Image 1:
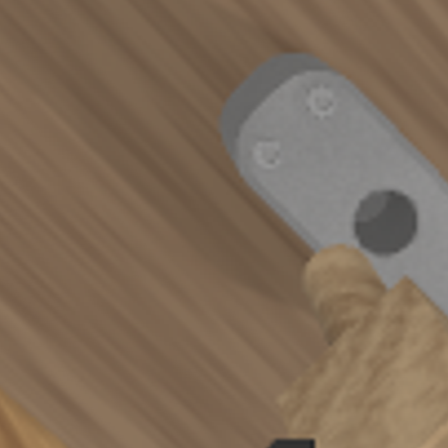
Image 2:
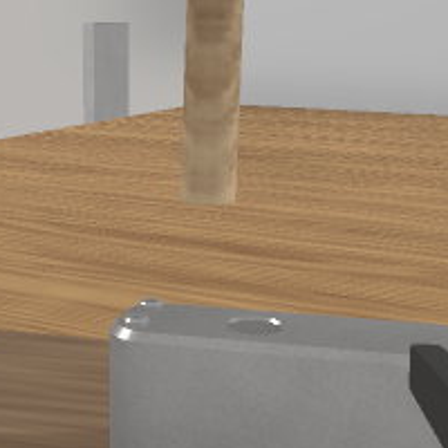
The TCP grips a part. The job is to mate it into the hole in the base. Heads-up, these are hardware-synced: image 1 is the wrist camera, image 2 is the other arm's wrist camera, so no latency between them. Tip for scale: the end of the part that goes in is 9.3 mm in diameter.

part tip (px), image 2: (207,198)
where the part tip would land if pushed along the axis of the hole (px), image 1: (310,236)
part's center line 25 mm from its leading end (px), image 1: (375,347)
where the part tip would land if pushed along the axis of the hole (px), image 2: (206,337)
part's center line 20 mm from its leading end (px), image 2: (212,80)
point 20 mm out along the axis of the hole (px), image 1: (417,256)
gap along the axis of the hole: 24.0 mm
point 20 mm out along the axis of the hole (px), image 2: (255,213)

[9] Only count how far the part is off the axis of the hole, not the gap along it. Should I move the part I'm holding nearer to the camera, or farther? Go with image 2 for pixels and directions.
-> I should move it farther.

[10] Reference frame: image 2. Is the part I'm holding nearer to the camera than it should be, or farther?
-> It's nearer than it should be.
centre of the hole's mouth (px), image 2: (254,325)
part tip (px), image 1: (338,278)
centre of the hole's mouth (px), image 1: (386,223)

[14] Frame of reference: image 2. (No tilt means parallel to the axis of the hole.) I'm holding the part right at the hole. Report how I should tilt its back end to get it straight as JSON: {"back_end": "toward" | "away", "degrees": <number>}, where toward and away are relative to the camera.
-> {"back_end": "away", "degrees": 3}

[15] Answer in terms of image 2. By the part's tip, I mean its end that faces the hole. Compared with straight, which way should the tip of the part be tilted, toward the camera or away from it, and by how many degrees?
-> Toward the camera, 3°

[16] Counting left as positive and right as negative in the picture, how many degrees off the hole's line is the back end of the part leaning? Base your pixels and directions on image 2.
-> -2°
